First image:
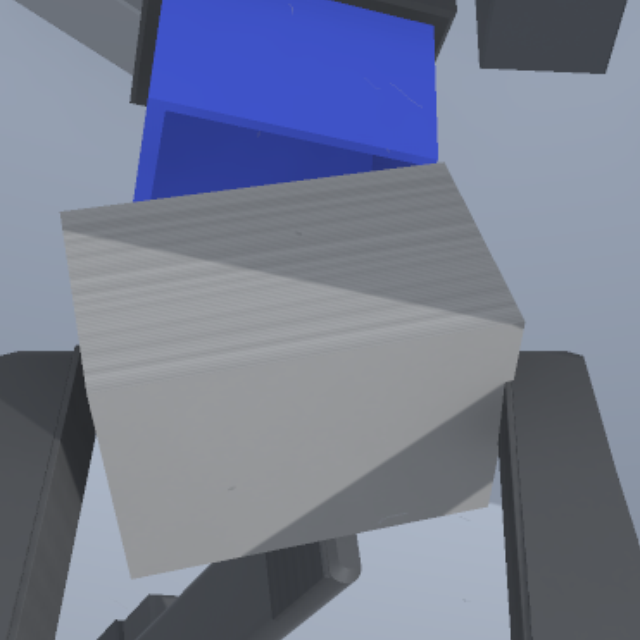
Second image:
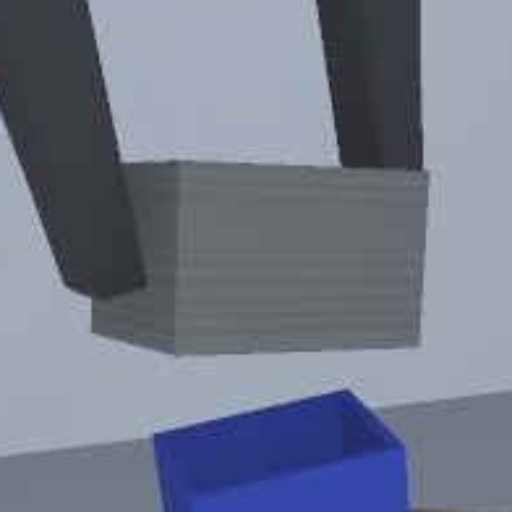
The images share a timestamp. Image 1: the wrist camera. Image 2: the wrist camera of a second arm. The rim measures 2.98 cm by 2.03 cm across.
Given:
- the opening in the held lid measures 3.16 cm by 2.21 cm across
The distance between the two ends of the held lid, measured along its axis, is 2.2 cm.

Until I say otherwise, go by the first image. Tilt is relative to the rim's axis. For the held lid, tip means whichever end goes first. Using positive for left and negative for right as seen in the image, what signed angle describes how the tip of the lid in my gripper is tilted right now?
14°
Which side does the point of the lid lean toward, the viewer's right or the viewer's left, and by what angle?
The viewer's left, 14°
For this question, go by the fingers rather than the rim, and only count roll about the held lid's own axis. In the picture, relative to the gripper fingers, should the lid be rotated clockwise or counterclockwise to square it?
It should be rotated counterclockwise.
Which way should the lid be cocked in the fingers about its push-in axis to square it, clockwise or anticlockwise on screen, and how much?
anticlockwise, 3°
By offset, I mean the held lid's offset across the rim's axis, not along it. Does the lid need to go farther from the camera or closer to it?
Farther from the camera, by 2.1 mm.
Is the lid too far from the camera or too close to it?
Too close to the camera, by 2.1 mm.
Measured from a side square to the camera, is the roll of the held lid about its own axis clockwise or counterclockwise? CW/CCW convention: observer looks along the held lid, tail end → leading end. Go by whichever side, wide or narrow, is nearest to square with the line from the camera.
clockwise
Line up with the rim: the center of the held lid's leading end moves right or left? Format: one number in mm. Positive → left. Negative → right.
-0.8
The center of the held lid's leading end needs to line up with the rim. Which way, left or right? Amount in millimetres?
0.8 mm right
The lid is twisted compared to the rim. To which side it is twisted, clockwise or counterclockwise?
Counterclockwise
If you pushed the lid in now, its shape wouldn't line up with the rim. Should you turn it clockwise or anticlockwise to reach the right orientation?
Turn it clockwise.
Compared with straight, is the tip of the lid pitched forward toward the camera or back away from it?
The tip is pitched back away from the camera.
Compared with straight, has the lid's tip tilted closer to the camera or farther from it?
Farther from the camera.
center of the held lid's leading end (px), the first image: [264, 289]
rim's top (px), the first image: [277, 195]
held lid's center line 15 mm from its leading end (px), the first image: [297, 397]
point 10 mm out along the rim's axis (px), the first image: [273, 268]
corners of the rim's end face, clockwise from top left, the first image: [148, 97], [438, 159], [383, 274], [129, 228]
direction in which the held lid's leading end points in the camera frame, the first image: [-0.28, -0.75, 0.60]
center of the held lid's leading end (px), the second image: [251, 340]
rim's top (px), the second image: [273, 440]
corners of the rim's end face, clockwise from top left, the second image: [151, 434], [347, 388], [405, 446], [189, 499]
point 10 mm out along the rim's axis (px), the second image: [267, 373]
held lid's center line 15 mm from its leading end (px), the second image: [255, 225]
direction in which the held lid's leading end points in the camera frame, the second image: [-0.02, 0.98, 0.17]
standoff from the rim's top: 14.3 mm
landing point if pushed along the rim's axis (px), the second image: [261, 436]
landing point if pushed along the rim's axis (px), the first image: [271, 181]
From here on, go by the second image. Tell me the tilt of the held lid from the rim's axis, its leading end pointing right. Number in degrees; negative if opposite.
-8
